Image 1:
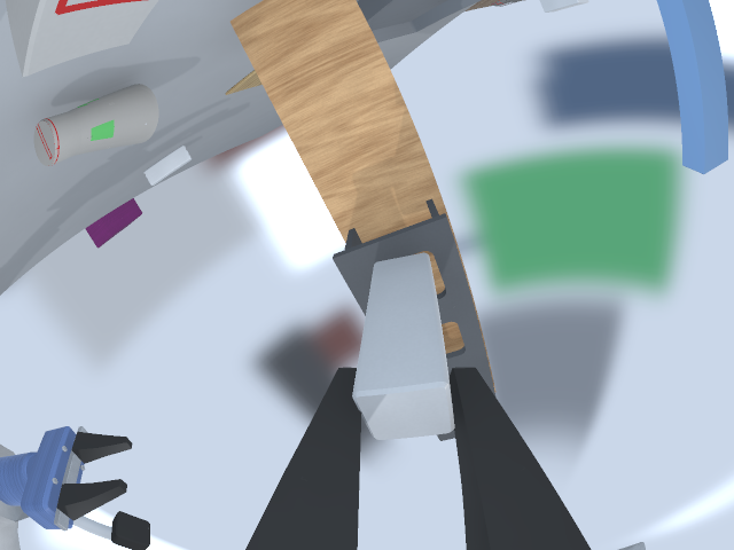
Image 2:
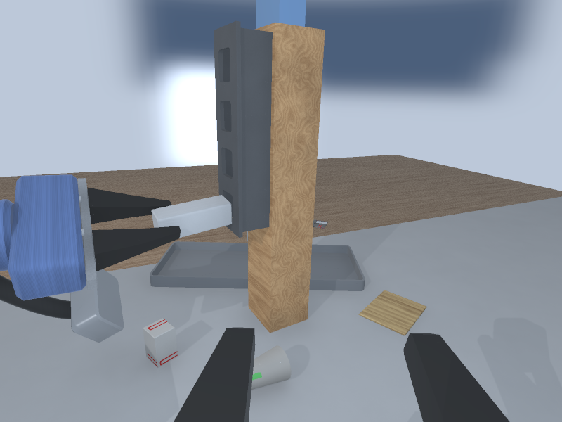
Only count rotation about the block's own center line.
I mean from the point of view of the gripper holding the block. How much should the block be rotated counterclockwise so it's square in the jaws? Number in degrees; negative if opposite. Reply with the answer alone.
-17
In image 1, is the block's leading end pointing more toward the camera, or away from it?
away
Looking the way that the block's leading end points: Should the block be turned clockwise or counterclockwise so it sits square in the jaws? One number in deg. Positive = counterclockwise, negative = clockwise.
-17
